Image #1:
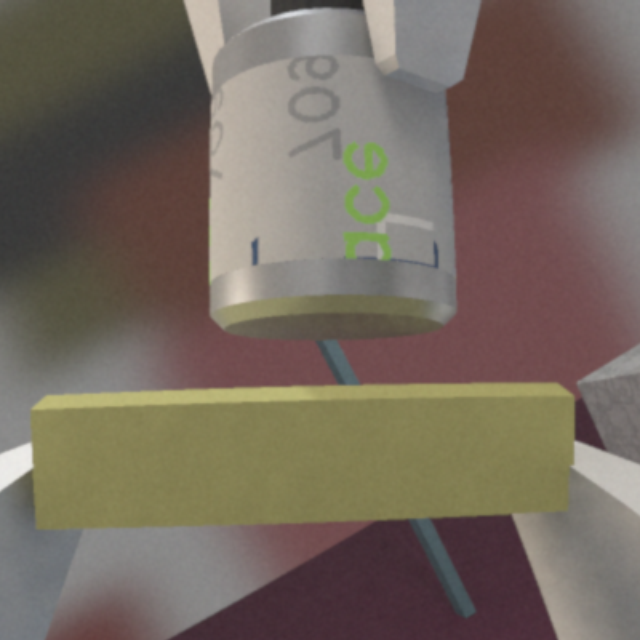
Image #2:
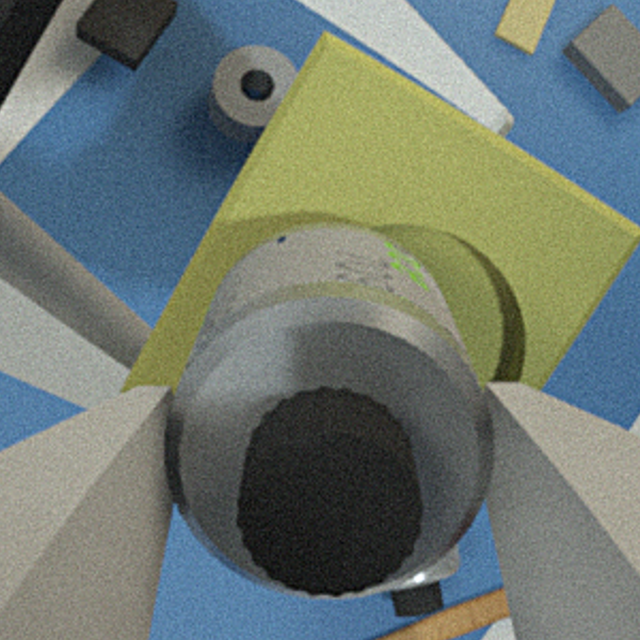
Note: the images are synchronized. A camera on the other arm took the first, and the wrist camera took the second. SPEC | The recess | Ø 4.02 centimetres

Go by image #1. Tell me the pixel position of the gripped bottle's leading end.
(333, 328)
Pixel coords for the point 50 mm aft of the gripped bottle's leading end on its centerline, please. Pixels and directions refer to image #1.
(326, 28)
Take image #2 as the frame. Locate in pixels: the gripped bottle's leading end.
(328, 340)
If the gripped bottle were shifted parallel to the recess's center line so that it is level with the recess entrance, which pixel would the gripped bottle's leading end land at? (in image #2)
(328, 324)
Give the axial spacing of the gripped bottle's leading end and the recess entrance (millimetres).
9.0 mm
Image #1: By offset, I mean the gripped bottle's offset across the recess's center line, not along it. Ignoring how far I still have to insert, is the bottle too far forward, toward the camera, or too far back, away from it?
It's too far forward.
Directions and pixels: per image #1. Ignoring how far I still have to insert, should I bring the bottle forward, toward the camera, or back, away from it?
I should bring it back.
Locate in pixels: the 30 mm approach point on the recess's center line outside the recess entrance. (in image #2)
(411, 416)
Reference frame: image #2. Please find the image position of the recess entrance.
(399, 349)
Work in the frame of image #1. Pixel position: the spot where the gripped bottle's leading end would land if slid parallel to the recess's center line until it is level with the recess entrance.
(335, 388)
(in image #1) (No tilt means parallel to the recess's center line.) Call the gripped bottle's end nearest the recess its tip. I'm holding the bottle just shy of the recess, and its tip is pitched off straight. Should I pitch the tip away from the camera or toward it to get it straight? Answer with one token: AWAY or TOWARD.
AWAY
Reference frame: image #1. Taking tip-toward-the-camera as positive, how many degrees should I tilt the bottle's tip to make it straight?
-2 degrees
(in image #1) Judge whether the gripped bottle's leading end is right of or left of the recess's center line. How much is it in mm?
Right, 3.2 mm
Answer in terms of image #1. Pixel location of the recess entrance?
(314, 390)
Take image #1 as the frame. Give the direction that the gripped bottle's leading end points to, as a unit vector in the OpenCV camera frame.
[0.02, 1.00, 0.05]
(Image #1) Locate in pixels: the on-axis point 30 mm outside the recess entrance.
(310, 210)
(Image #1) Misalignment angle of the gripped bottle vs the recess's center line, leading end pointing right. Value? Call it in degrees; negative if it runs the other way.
-1
